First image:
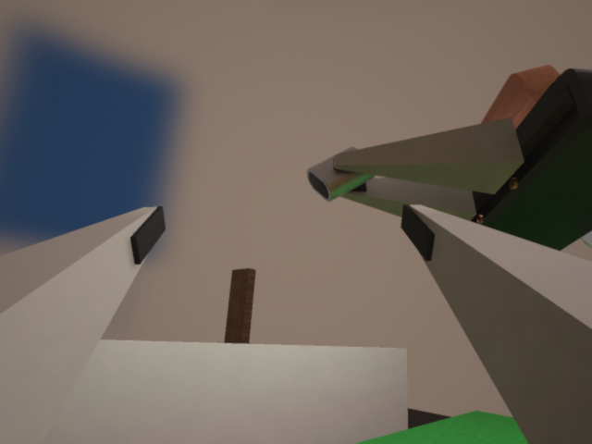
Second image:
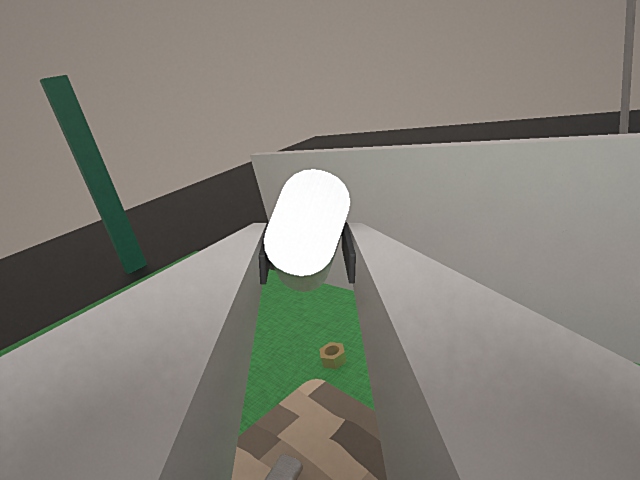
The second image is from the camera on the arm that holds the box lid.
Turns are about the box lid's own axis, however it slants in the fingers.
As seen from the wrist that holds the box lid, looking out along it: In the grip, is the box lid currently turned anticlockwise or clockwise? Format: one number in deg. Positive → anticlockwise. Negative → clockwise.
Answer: -20
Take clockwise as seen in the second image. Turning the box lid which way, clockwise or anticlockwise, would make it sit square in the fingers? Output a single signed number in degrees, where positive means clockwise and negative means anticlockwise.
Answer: -20
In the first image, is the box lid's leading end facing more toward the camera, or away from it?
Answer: Toward
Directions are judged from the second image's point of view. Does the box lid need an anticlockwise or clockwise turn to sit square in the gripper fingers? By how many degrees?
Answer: Anticlockwise, 20°
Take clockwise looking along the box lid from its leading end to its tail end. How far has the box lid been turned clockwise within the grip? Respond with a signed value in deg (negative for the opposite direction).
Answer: -20
